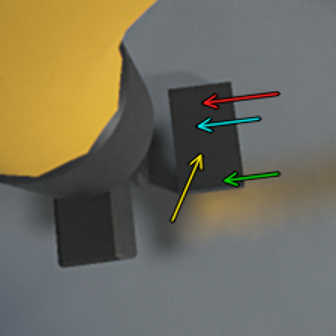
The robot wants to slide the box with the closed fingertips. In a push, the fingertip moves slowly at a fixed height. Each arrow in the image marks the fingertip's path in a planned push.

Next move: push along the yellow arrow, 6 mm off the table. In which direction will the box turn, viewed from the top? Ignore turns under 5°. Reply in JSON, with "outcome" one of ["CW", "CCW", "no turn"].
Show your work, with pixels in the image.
The push goes from (172, 220) to (200, 155).
In the image, it goes mostly up.
The center of mass is at (206, 139).
The push's line passes through the center of mass.
Pushing up, through the center of mass, slides it with almost no turn.
Answer: {"outcome": "no turn"}
